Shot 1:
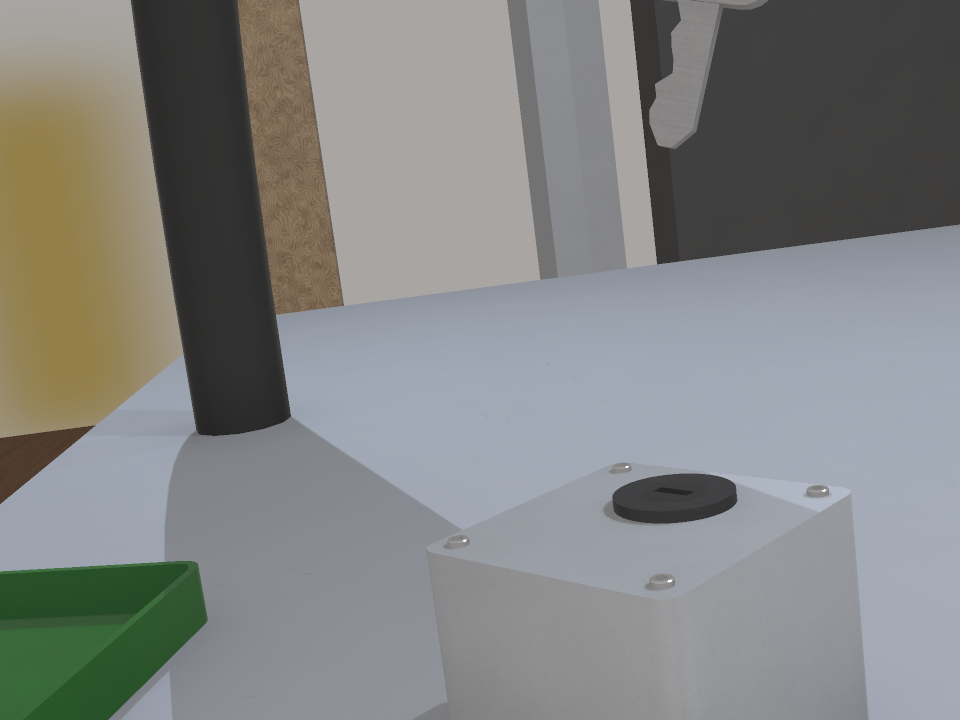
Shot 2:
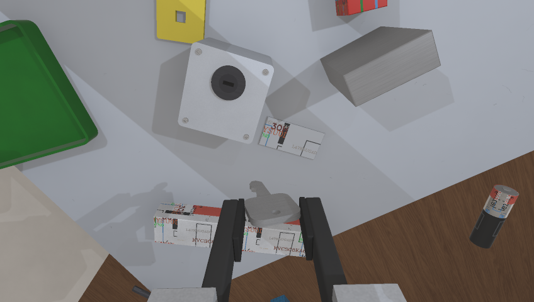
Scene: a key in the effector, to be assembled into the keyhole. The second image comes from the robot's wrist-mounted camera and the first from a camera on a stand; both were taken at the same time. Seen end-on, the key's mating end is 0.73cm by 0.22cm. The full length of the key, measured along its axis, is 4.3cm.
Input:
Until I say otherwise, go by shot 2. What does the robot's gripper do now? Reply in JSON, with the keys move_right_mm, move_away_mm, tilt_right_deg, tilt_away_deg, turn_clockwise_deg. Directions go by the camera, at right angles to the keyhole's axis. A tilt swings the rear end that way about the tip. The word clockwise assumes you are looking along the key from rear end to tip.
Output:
{"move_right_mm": -27.6, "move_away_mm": -34.6, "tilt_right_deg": -13, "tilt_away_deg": 13, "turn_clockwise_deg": 19}
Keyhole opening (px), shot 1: [673, 491]
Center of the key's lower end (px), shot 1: [666, 147]
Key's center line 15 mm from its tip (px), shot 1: [688, 46]
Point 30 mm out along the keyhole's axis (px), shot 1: [658, 341]
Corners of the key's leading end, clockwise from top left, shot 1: [657, 145], [671, 147], [675, 149], [661, 146]
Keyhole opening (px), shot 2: [228, 83]
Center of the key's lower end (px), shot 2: [253, 182]
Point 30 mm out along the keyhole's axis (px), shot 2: [222, 94]
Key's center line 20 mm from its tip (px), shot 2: [263, 197]
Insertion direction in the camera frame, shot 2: [-0.01, -0.43, 0.90]
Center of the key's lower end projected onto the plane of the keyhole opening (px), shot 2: [256, 136]
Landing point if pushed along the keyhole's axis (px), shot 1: [708, 570]
